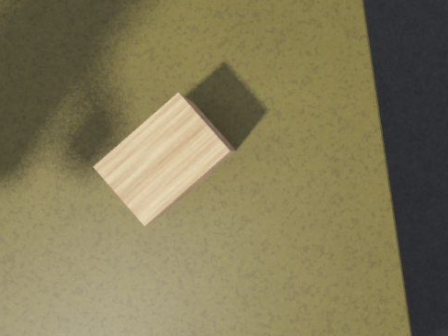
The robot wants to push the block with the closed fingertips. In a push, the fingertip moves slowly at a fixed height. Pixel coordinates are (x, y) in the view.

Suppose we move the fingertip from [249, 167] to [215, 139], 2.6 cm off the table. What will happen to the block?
It slides, and turns counterclockwise by about 15° (seen from above).
